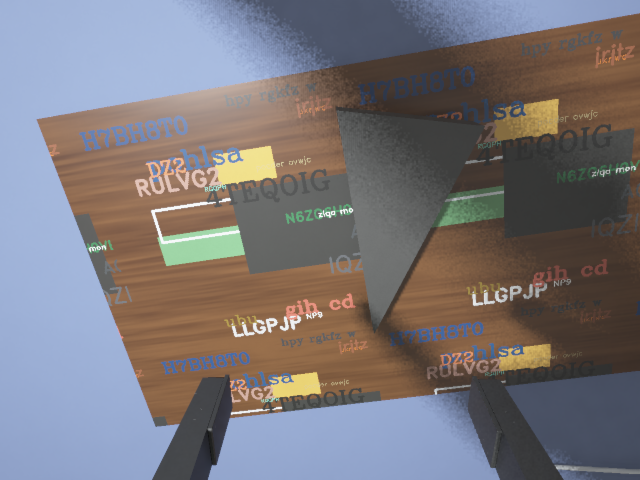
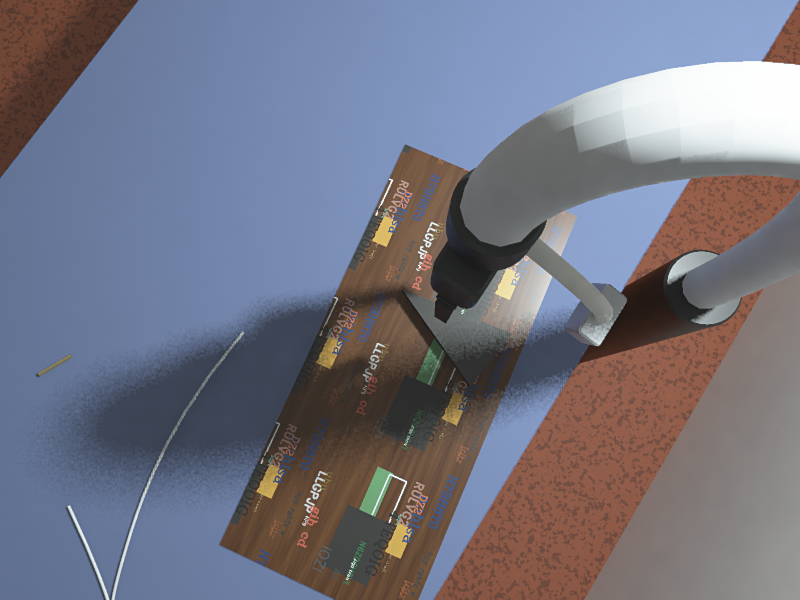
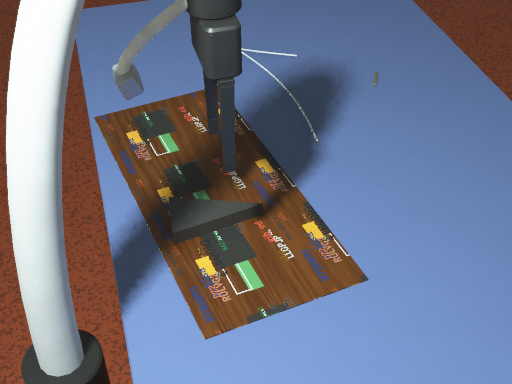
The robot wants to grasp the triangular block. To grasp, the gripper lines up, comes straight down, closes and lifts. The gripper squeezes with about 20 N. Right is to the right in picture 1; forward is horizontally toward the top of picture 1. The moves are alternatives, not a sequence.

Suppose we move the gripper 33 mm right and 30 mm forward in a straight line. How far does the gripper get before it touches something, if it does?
All the way

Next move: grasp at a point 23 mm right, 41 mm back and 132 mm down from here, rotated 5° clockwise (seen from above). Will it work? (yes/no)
yes

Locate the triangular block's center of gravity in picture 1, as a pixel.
[394, 194]

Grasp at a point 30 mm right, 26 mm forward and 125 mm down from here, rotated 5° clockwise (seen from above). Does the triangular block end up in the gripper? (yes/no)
yes

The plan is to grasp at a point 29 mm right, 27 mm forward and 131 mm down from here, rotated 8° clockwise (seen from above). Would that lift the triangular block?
Yes

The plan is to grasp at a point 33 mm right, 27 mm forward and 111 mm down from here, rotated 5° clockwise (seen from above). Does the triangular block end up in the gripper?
No.

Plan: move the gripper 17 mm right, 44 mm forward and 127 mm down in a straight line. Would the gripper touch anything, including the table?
Yes.

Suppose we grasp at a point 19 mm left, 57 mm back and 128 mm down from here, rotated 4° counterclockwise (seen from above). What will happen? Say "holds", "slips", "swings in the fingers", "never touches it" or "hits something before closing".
hits something before closing

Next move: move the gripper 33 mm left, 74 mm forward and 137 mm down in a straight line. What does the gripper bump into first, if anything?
The triangular block

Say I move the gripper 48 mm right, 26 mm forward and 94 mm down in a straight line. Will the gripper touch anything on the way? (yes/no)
no

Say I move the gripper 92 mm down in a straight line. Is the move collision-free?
Yes

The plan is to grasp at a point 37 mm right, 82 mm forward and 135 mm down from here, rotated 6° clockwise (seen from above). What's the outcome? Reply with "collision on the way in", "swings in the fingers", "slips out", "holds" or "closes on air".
closes on air

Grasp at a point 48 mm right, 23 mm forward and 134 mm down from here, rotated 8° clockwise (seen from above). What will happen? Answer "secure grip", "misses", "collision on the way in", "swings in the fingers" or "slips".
collision on the way in
